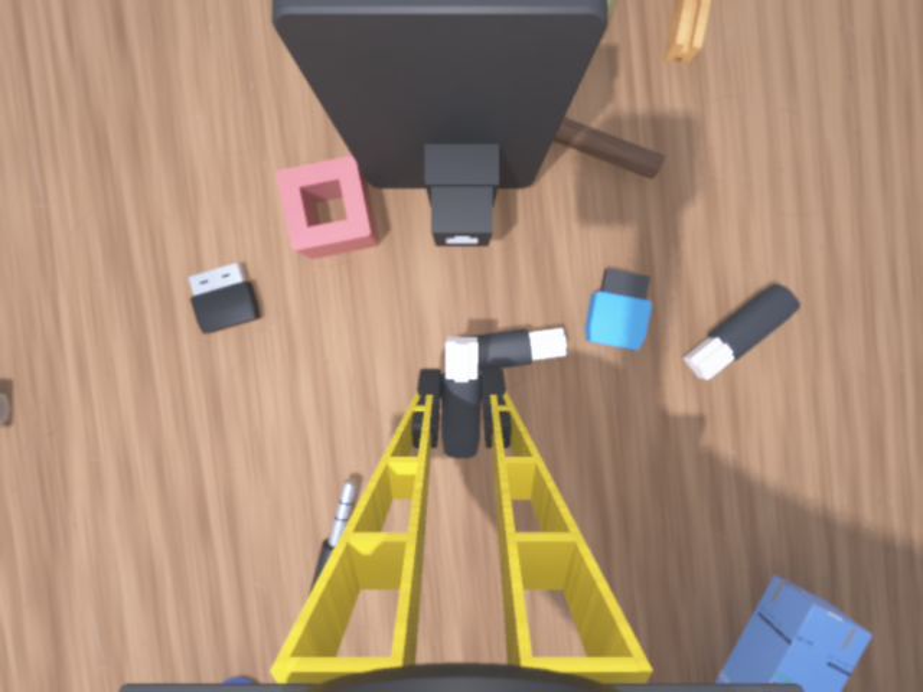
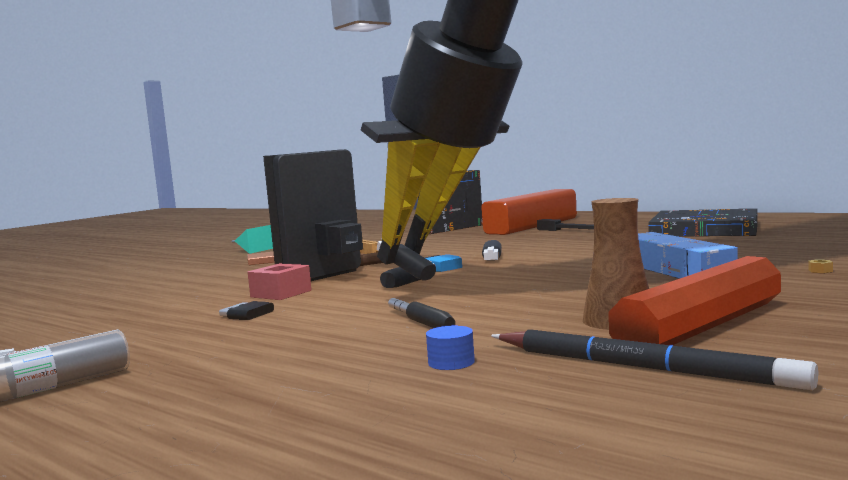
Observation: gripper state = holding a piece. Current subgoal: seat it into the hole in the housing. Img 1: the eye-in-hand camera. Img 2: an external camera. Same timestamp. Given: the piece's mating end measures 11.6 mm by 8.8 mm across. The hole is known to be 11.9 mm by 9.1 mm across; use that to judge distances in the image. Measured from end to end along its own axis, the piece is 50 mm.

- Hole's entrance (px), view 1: (462, 240)
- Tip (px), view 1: (462, 339)
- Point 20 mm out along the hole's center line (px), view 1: (462, 294)
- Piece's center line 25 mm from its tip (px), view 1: (461, 397)
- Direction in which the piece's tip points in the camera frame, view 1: [0.01, -0.93, -0.37]
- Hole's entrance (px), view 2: (351, 238)
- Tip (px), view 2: (383, 244)
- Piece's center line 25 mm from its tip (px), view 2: (404, 257)
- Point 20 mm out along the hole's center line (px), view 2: (368, 239)
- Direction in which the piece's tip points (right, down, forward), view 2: [-0.66, -0.39, 0.64]
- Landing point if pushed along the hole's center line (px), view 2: (352, 241)
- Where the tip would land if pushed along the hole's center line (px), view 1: (462, 241)

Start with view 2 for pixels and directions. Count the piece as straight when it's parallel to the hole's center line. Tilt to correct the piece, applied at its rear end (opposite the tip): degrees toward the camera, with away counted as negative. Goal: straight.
4°

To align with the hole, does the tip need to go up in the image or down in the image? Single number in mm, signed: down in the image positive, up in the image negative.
-2.3

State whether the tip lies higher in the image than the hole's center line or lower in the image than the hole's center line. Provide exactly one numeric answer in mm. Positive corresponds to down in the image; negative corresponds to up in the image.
2.3

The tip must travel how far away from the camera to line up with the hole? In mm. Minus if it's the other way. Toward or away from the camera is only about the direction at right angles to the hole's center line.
-0.5

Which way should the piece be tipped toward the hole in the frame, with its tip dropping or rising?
dropping

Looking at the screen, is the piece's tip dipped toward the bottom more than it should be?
No

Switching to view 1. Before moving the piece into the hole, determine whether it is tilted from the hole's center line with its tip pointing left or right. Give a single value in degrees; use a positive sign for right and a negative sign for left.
1

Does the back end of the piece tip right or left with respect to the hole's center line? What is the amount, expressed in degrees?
1° left
